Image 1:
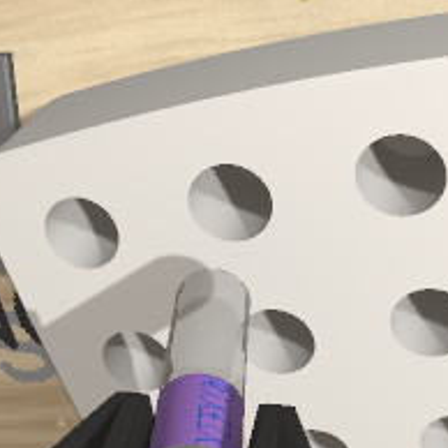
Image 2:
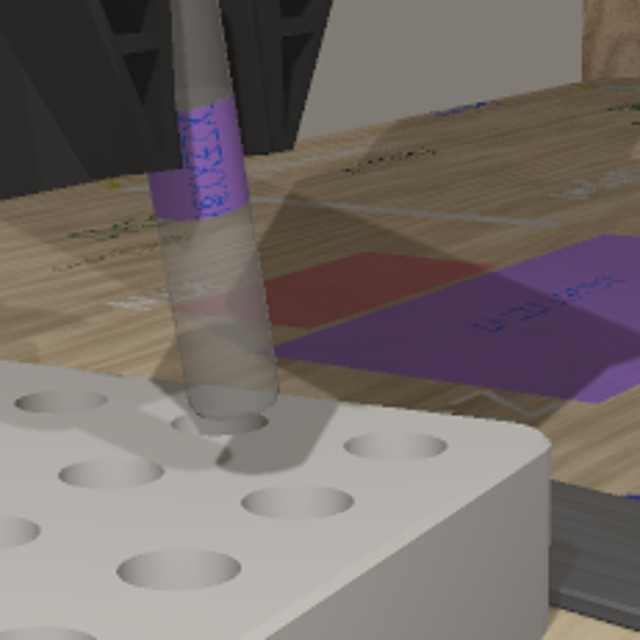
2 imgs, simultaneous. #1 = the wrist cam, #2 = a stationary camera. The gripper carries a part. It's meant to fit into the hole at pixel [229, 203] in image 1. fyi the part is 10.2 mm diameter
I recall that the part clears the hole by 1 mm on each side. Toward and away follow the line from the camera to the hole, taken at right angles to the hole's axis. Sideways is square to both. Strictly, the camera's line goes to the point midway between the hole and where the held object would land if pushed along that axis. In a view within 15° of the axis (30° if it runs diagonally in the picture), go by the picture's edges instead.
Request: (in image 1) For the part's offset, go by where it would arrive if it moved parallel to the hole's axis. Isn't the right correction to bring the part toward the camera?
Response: Yes

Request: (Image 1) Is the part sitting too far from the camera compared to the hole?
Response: Yes

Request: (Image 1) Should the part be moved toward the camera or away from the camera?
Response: toward the camera

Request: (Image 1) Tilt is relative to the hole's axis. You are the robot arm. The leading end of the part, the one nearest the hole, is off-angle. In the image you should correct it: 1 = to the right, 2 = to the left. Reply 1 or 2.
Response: 1

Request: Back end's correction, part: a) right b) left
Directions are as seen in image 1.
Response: b

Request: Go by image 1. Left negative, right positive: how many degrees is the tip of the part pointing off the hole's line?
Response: -9.6°
